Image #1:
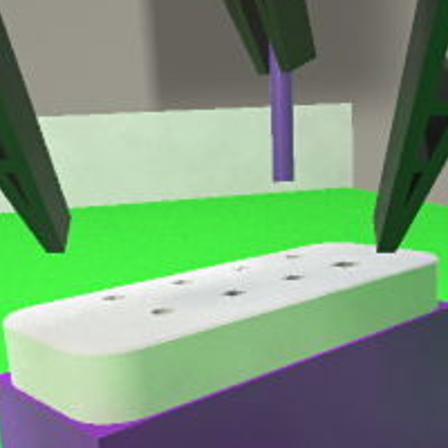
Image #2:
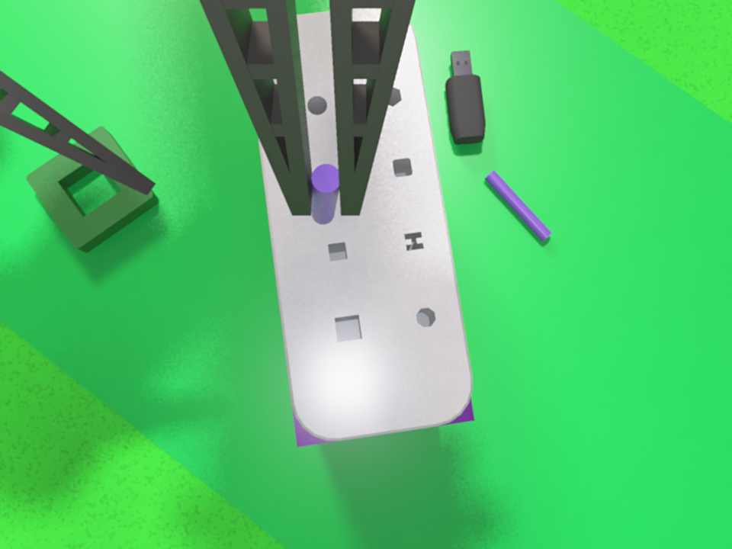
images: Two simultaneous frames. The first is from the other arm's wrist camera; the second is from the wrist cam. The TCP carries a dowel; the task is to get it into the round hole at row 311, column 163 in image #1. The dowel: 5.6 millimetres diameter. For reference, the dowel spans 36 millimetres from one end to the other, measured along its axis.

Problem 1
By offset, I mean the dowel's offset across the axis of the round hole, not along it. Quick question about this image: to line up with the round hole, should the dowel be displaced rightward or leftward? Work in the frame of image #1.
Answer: It should be displaced leftward.
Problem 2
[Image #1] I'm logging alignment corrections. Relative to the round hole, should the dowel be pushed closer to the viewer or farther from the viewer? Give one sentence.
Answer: It should be pushed closer to the viewer.
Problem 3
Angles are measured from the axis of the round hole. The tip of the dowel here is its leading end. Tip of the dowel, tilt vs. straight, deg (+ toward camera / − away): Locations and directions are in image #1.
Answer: 4.2°
